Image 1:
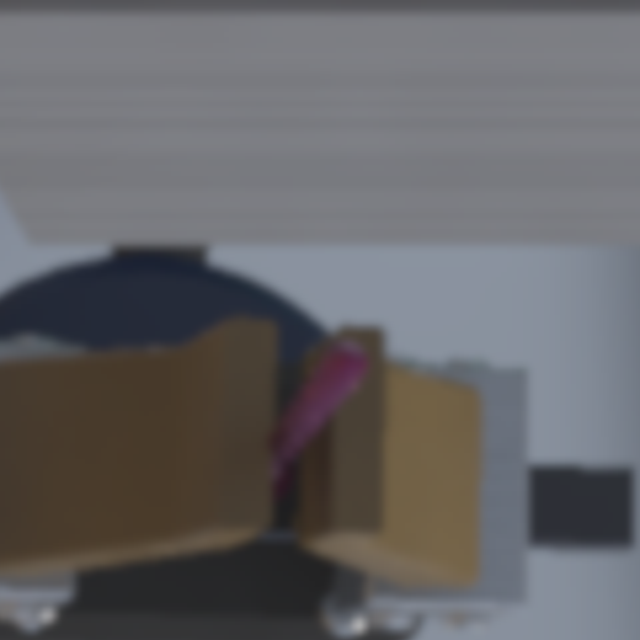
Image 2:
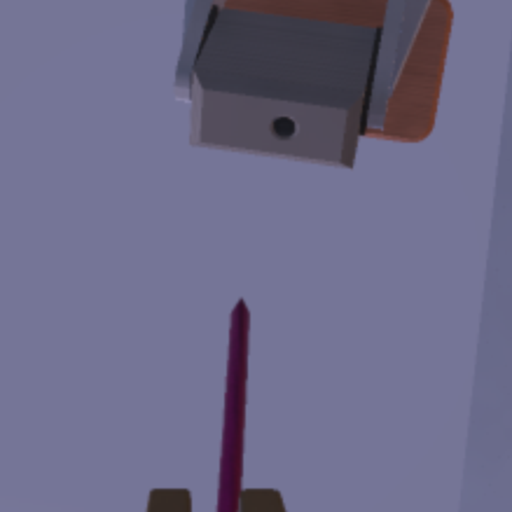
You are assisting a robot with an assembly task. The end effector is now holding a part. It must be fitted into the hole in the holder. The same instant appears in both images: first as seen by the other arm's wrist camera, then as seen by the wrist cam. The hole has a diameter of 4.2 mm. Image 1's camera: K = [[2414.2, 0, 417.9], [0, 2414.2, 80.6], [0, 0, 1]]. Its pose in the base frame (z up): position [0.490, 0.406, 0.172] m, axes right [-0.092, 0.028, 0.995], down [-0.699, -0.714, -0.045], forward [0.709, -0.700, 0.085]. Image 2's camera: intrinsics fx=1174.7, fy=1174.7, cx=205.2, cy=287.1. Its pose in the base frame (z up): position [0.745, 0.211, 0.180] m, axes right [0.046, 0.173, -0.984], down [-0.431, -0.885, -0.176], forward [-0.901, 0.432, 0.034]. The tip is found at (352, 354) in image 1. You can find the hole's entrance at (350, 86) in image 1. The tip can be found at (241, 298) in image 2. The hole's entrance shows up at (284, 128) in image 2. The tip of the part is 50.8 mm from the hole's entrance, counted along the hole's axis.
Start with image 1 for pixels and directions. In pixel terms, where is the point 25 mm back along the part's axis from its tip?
(315, 402)

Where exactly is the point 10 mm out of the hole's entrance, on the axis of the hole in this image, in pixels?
(356, 154)

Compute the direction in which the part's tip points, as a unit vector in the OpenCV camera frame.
[0.14, -0.25, -0.96]

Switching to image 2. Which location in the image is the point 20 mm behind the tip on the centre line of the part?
(236, 380)

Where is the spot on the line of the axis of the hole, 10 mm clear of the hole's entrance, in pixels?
(275, 155)

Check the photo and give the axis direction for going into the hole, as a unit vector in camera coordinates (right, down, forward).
[0.20, -0.59, 0.78]

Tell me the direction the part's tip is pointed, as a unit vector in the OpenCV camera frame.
[0.06, -0.54, 0.84]

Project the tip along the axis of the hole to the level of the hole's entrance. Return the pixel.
(290, 131)

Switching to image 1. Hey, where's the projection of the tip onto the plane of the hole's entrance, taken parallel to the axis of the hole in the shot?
(323, 95)

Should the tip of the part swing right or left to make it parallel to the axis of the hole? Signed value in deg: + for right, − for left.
-7

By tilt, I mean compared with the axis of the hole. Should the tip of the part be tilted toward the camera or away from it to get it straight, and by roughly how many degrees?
Away from the camera, 5°

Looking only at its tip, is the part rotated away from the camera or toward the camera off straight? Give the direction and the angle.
Toward the camera, 5°

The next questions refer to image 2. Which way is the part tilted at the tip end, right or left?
Left
